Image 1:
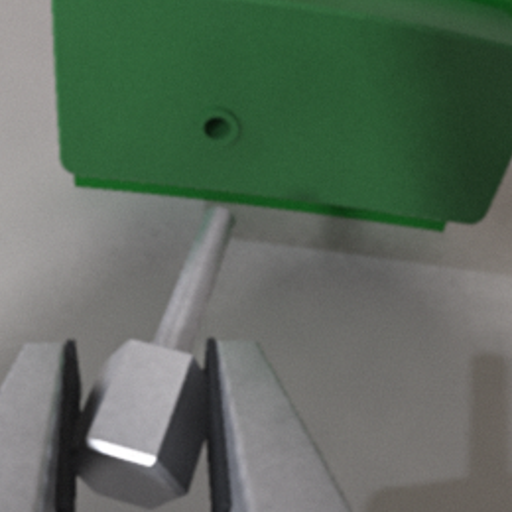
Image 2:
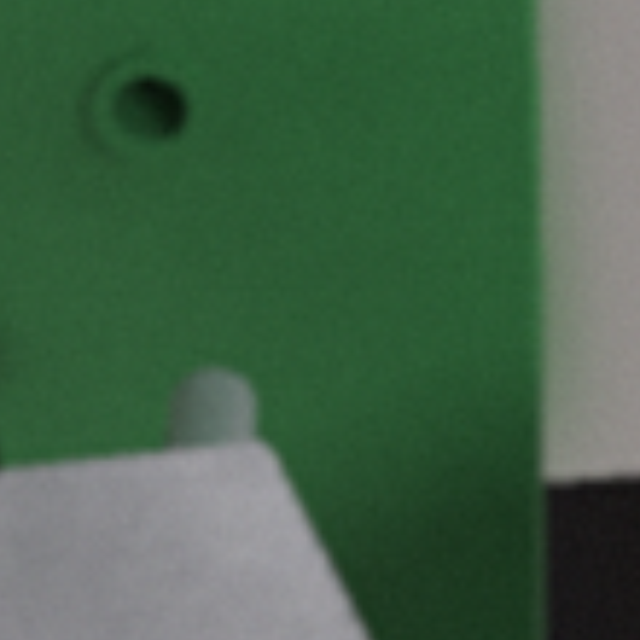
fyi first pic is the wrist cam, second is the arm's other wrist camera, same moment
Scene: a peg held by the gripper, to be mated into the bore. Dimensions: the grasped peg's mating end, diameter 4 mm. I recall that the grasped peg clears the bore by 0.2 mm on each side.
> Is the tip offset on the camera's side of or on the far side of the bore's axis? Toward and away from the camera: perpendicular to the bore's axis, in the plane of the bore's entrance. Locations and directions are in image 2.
Far side
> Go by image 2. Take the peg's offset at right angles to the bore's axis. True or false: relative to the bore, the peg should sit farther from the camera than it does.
False
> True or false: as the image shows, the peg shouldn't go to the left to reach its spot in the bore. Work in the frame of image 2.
False
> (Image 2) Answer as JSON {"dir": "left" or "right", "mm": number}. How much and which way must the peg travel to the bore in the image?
{"dir": "left", "mm": 3.9}
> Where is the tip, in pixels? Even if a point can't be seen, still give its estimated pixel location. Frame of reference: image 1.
(221, 217)
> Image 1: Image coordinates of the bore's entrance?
(217, 128)
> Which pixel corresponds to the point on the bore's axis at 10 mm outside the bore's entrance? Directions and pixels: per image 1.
(214, 163)
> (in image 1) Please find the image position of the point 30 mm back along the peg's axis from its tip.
(147, 411)
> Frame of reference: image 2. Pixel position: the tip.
(213, 403)
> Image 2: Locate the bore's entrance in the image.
(149, 110)
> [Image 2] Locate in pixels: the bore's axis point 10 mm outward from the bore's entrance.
(143, 198)
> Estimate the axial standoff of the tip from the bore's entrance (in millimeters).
26.9 mm
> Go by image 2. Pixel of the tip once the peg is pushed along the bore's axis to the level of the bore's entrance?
(217, 124)
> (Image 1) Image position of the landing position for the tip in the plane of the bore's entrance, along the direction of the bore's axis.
(227, 110)
